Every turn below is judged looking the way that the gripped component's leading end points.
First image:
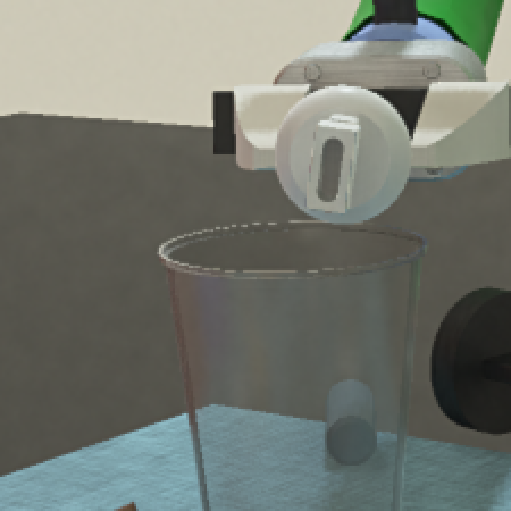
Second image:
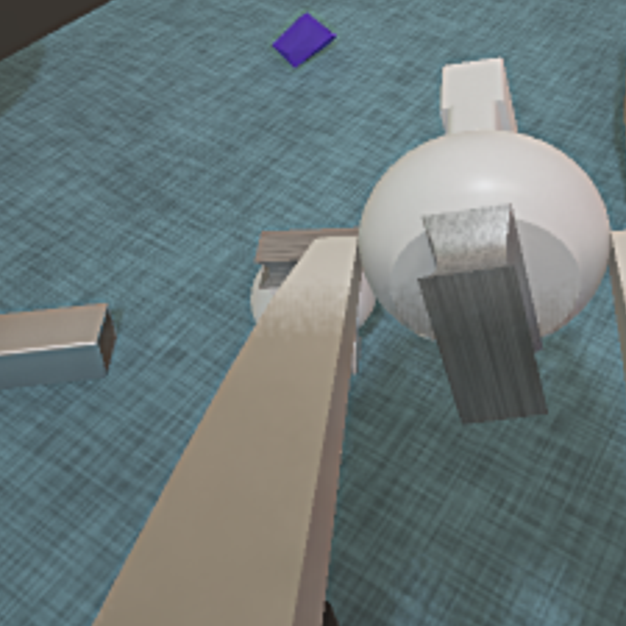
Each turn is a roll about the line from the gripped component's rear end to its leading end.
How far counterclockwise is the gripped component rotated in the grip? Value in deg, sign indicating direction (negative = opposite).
9
